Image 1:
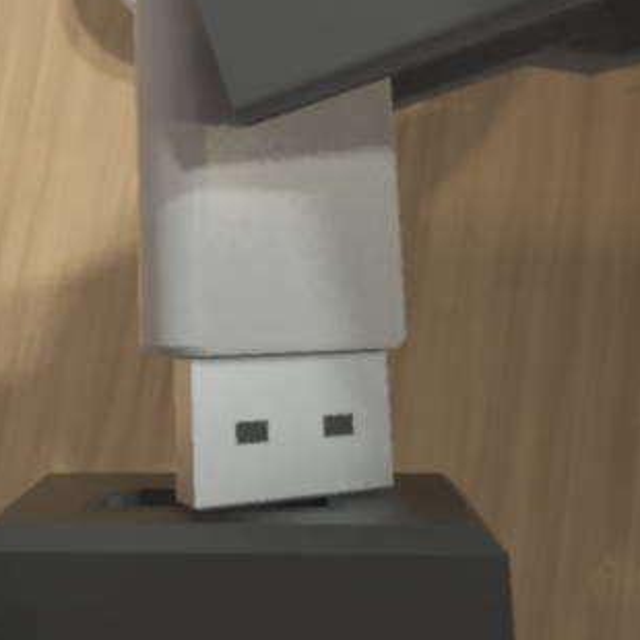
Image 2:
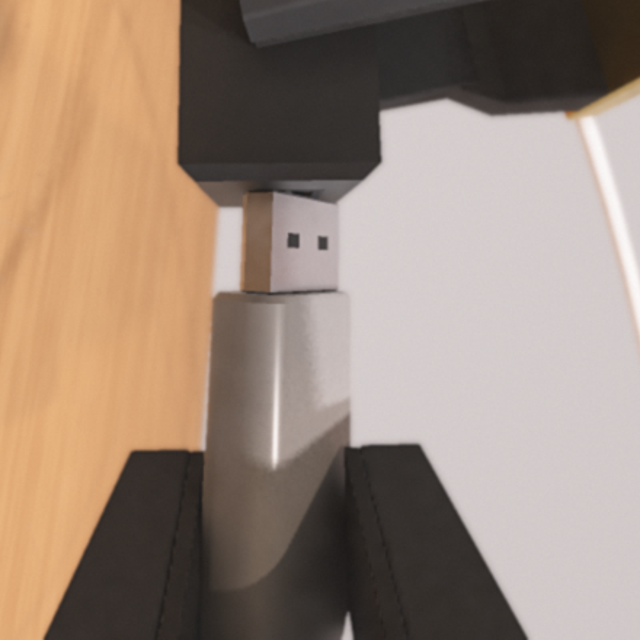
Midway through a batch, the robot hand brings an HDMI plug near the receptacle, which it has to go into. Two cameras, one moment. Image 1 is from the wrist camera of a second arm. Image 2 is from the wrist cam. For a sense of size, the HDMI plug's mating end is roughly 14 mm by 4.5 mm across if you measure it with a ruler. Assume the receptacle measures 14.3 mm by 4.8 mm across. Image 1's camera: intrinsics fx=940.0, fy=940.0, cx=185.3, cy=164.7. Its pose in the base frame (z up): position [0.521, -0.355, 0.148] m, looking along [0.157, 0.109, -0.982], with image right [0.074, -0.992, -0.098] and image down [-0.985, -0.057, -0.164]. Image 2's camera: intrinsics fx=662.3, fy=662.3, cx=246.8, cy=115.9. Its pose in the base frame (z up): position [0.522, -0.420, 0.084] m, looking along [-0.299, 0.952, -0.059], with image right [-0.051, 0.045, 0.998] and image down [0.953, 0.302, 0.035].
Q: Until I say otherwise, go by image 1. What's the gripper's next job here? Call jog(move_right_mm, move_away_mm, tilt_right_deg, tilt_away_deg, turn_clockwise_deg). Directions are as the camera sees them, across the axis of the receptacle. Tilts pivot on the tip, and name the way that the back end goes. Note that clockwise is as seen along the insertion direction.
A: jog(-4.2, 0.4, 0, -2, 30)
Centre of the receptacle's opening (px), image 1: [215, 498]
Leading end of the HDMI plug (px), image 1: [281, 494]
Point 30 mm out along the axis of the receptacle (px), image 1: [202, 42]
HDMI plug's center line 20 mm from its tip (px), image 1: [269, 183]
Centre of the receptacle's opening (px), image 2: [286, 197]
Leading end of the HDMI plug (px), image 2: [289, 197]
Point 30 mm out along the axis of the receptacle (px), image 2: [291, 514]
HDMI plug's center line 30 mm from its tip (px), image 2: [280, 535]
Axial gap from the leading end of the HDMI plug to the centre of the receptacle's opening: 0.3 mm
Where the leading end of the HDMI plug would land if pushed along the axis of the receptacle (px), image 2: [289, 194]
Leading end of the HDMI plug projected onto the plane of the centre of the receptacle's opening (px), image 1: [281, 499]
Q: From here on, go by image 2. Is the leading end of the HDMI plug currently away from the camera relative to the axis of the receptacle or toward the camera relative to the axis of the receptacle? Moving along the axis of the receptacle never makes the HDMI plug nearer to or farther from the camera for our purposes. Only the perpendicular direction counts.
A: Toward
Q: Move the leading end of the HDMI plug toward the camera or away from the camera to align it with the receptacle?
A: Away
